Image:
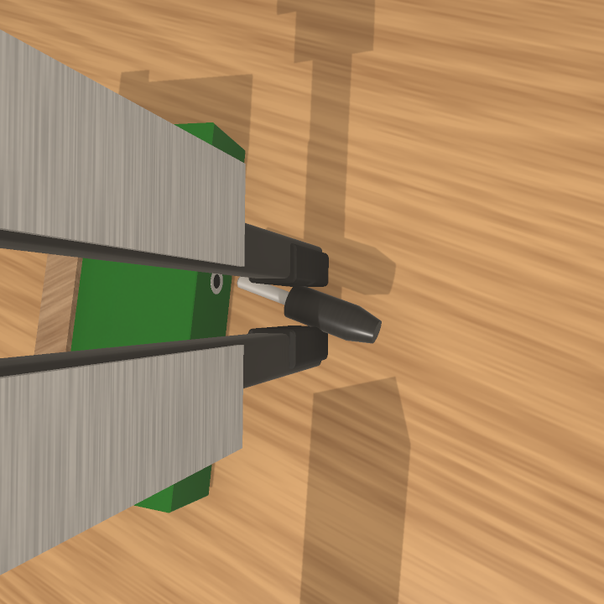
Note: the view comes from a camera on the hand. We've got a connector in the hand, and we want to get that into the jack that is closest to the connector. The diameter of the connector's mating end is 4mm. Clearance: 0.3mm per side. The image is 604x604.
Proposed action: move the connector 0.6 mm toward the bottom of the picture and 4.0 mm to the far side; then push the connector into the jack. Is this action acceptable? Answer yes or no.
No. Tilt the connector's tail end 16° toward the top of the picture, pivoting on its leading end. Then make that move, and slide it straight in.
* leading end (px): (239, 280)
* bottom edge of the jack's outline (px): (216, 288)
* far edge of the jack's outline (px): (220, 281)
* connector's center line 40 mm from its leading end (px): (363, 326)
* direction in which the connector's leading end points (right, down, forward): [-0.88, -0.33, 0.34]
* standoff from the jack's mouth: 9.7 mm
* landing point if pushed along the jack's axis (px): (210, 279)
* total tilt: 16°
